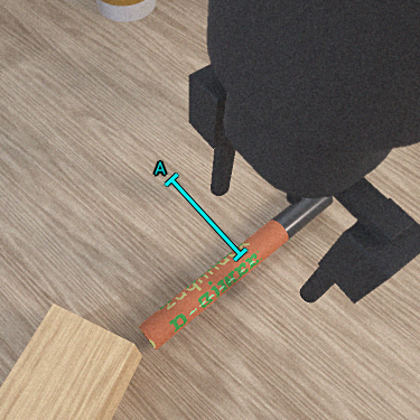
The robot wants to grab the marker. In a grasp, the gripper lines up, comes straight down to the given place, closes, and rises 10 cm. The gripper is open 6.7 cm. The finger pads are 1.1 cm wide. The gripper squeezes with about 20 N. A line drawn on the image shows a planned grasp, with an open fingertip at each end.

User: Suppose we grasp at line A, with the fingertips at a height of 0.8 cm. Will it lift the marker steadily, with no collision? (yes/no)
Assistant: no
